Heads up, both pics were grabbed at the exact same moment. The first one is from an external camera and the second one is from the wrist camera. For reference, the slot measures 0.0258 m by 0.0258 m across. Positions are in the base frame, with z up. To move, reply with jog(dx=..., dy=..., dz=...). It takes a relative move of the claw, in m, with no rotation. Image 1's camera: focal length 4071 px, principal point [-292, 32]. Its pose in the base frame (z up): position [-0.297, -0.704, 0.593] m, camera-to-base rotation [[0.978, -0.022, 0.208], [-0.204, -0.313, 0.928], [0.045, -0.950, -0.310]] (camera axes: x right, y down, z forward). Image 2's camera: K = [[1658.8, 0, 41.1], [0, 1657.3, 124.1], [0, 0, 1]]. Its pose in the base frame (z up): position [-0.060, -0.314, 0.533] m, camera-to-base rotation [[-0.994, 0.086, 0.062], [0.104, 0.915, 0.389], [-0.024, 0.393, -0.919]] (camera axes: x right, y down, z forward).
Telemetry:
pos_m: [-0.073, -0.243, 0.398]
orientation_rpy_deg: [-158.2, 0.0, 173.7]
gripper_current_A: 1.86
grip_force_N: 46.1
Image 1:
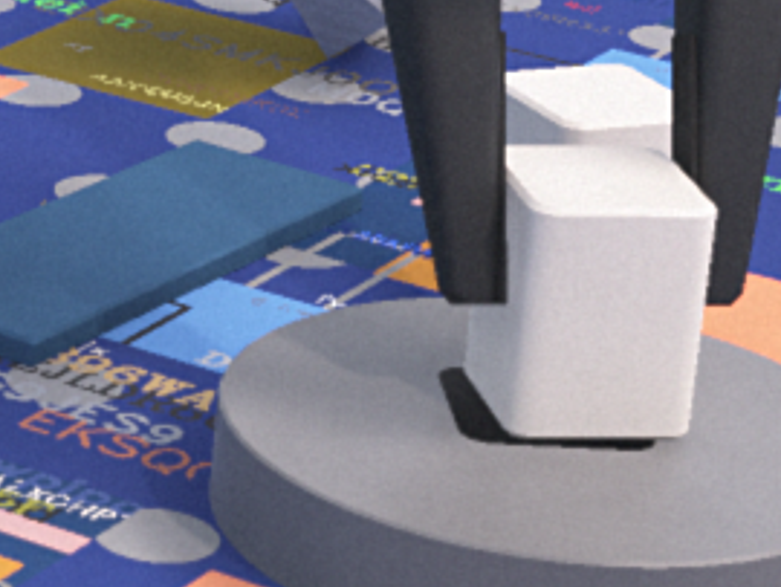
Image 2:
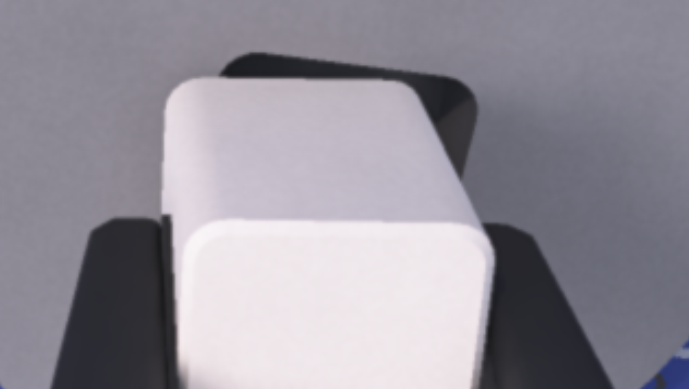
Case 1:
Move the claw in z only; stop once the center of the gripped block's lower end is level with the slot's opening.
jog(dx=0.000, dy=0.000, dz=0.000)
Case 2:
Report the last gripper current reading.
1.86 A
